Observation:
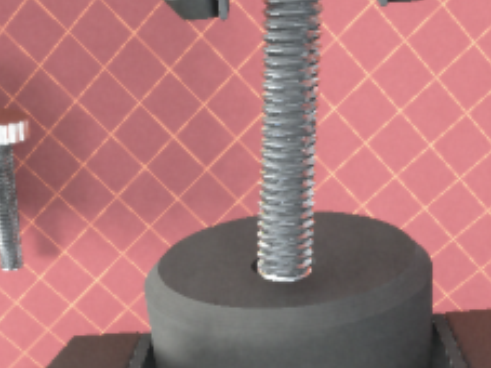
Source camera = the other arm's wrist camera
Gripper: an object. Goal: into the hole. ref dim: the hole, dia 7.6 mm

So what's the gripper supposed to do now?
Swing the object's rear end 6° to the left, pivoting on its tip. Move the object 7.9 mm further from the camera. Then guide it straight in.
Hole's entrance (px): (283, 263)
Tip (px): (284, 272)
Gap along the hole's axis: 2.2 mm
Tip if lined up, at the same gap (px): (281, 245)
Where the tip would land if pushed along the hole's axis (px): (285, 290)
